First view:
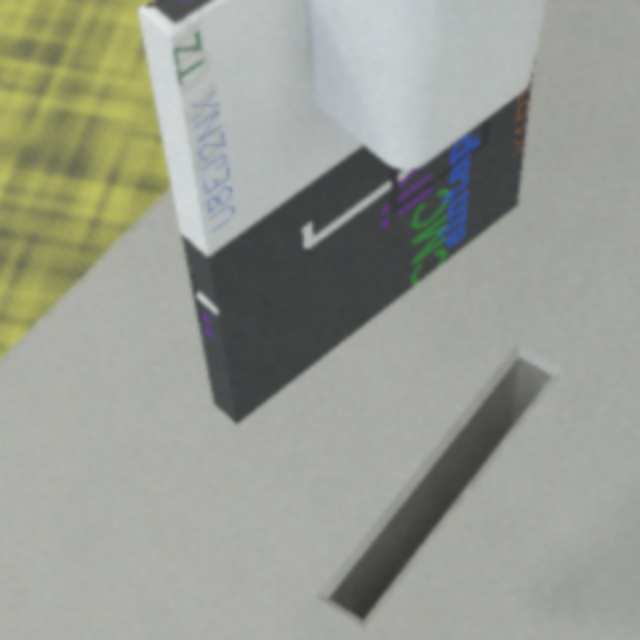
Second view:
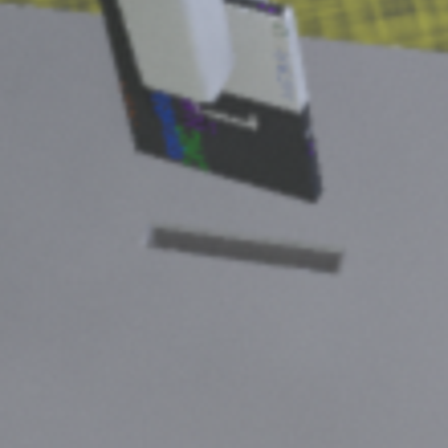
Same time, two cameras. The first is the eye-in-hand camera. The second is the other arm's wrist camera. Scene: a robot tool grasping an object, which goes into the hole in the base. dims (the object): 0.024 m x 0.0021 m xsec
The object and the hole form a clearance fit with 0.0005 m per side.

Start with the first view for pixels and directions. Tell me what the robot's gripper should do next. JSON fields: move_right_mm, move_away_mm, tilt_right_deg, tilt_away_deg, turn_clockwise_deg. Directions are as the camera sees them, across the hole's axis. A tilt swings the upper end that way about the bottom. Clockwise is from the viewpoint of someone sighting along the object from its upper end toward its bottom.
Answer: {"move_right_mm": 5.1, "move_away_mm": -1.2, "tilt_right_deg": 0, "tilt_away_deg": -1, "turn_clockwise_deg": -11}
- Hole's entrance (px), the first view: [445, 478]
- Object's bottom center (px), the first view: [372, 301]
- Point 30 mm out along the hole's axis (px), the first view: [458, 233]
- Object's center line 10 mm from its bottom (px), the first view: [370, 200]
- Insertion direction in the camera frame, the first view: [-0.03, 0.50, 0.87]
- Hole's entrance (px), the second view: [242, 247]
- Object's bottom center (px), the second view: [228, 172]
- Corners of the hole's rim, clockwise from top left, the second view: [152, 224], [341, 250], [336, 270], [145, 244]
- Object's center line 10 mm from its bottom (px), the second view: [216, 117]
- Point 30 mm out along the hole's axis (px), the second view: [213, 91]
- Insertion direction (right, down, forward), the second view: [0.12, 0.78, 0.61]
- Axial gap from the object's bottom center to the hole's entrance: 21 mm
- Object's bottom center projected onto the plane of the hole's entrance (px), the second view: [248, 280]
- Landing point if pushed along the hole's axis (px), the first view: [377, 464]
